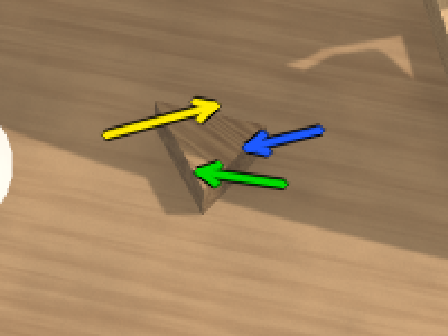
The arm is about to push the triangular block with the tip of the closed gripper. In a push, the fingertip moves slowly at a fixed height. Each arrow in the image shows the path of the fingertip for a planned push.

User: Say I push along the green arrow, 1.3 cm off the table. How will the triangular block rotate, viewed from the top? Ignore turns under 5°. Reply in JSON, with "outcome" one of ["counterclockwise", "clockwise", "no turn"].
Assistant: {"outcome": "clockwise"}

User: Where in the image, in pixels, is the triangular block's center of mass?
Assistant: (207, 151)

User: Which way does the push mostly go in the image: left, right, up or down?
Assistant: left

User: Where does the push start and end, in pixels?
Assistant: From (283, 184) to (199, 171)
